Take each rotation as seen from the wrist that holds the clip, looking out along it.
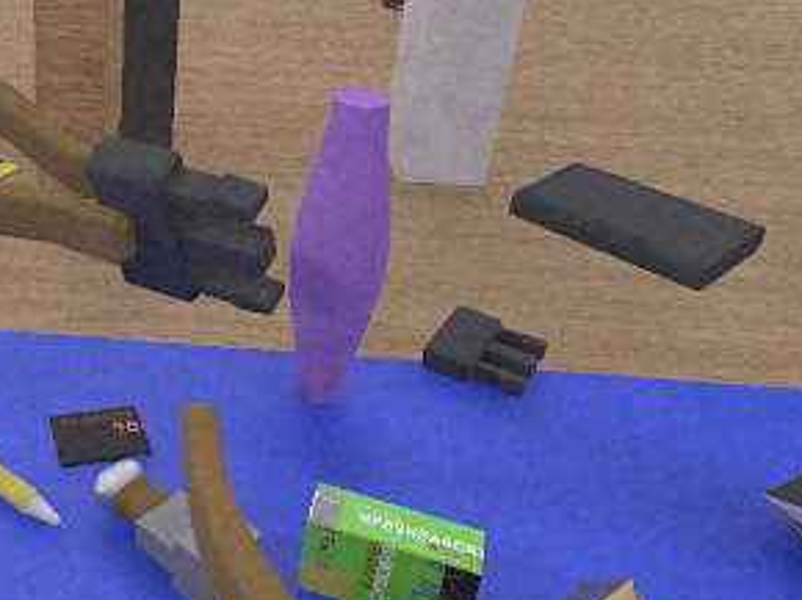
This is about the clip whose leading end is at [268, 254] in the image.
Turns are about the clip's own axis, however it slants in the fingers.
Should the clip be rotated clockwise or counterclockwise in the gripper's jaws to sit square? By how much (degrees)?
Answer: 18° counterclockwise
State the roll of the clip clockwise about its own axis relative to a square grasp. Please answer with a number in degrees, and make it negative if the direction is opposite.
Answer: +18
